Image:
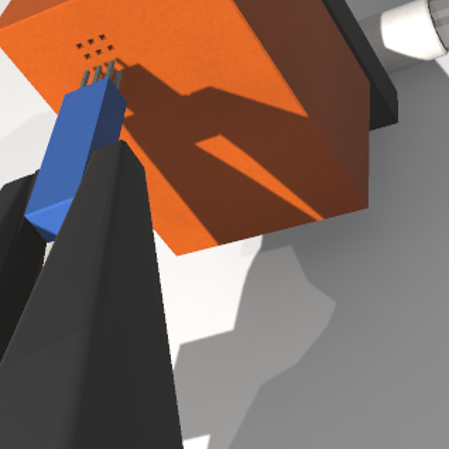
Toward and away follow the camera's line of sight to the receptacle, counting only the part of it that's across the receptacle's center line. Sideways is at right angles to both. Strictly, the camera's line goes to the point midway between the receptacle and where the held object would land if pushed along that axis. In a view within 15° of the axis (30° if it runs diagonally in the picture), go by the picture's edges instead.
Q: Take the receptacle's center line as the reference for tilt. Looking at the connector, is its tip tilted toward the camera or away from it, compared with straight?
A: away
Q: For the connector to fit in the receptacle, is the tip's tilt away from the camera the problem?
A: Yes
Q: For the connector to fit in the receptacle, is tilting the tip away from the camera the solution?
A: No
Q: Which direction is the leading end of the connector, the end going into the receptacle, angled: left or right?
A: left
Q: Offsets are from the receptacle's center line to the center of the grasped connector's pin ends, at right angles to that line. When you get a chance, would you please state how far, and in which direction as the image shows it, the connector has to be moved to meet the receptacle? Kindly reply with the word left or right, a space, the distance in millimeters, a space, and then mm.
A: left 3.1 mm
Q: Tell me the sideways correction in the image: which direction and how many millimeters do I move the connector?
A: Left, 3.1 mm
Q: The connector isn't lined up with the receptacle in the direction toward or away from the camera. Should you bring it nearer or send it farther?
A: Nearer
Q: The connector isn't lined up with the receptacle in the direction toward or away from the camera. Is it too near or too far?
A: Too far
